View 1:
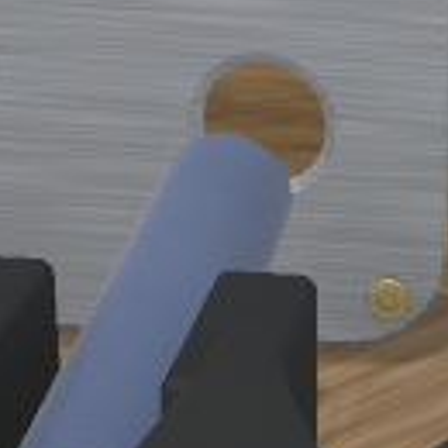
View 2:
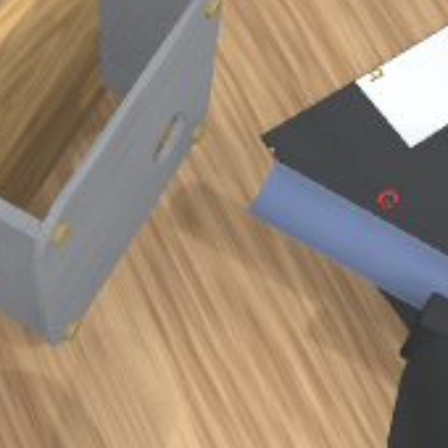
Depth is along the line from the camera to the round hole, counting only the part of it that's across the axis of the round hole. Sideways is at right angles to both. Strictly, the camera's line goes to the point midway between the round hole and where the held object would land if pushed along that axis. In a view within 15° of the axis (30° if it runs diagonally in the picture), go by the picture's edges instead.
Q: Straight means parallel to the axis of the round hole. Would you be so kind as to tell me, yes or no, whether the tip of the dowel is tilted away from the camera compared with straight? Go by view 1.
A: No
